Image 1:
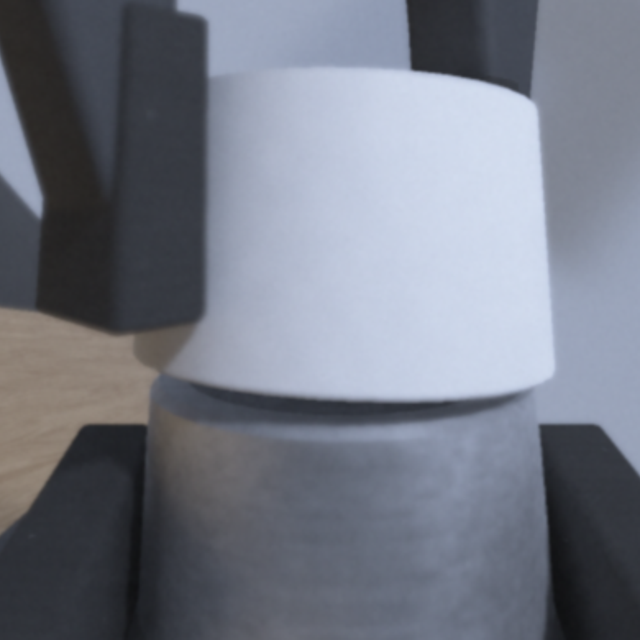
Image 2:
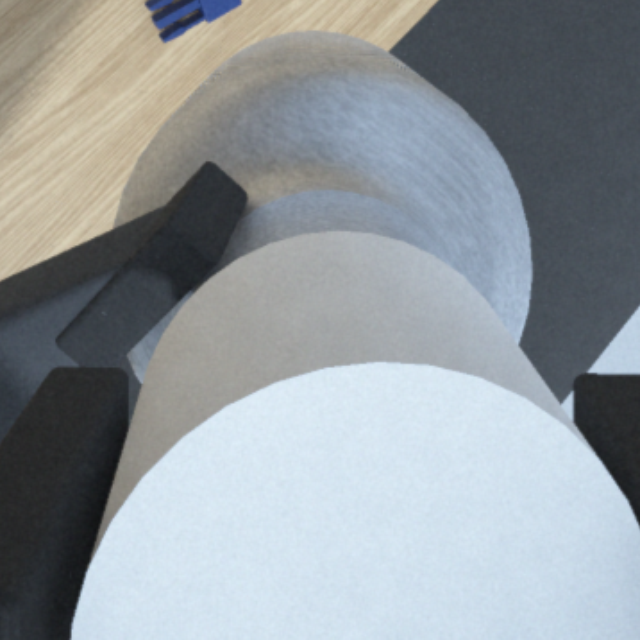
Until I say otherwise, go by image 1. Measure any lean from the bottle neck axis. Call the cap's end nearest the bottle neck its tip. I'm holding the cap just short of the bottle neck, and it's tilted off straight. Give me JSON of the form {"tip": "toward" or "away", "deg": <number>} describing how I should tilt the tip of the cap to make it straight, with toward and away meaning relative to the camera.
{"tip": "away", "deg": 2}
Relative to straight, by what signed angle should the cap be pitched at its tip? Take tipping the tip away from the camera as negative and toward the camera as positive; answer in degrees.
-2°
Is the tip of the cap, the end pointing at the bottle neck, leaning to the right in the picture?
No
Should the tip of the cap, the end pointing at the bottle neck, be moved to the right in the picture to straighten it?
Yes
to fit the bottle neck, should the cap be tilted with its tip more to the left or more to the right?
right
